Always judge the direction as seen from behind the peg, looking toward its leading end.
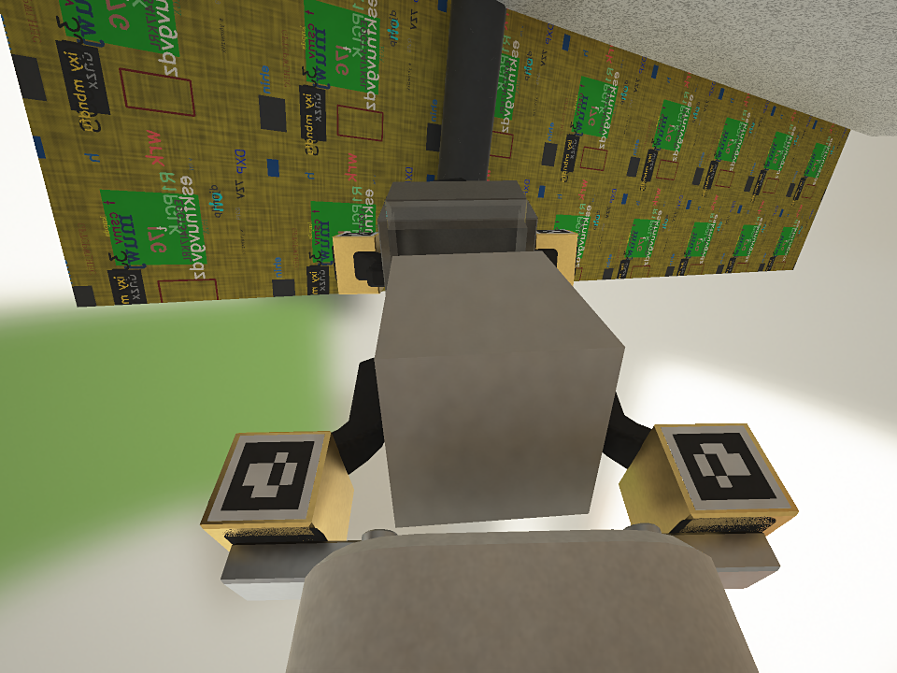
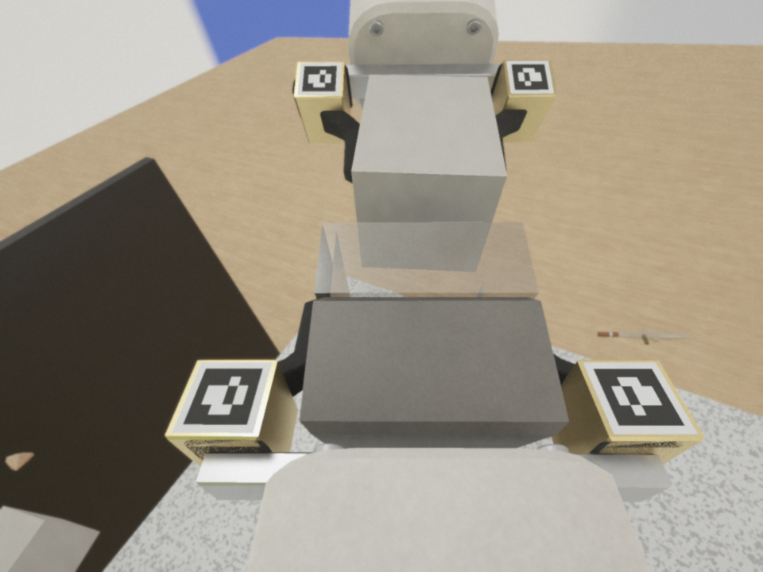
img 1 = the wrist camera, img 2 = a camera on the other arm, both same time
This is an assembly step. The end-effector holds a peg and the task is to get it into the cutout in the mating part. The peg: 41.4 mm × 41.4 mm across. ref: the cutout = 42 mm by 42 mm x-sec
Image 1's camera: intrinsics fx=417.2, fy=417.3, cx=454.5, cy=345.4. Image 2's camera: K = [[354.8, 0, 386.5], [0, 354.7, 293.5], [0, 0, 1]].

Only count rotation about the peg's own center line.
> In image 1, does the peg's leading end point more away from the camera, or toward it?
away
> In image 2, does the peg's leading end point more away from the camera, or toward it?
toward
